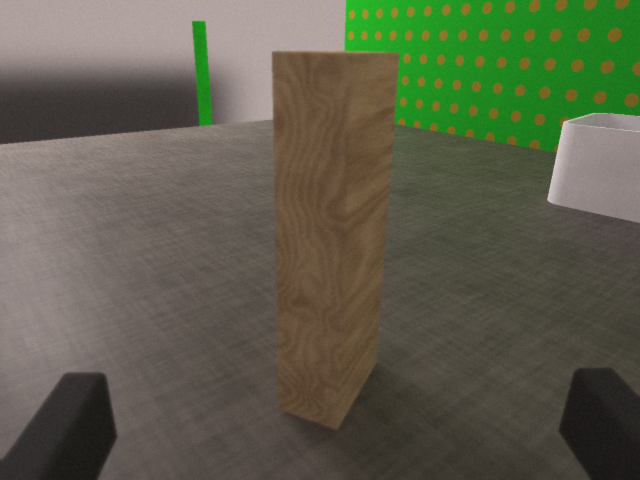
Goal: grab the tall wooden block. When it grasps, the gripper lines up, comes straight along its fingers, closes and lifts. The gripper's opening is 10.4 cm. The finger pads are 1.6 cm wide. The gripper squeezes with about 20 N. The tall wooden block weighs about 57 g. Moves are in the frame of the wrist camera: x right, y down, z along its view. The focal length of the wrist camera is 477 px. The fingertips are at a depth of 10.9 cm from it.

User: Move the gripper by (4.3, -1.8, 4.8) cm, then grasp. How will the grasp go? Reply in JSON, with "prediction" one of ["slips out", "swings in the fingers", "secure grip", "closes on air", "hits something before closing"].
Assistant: {"prediction": "hits something before closing"}

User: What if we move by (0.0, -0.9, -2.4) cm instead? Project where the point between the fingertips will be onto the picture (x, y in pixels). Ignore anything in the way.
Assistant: (349, 400)

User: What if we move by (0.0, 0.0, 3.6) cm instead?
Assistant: (337, 361)

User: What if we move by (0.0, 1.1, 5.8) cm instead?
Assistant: (335, 379)

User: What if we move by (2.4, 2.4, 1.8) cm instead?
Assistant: (428, 471)

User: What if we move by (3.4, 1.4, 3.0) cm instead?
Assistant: (456, 416)

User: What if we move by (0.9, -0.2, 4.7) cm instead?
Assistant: (364, 348)
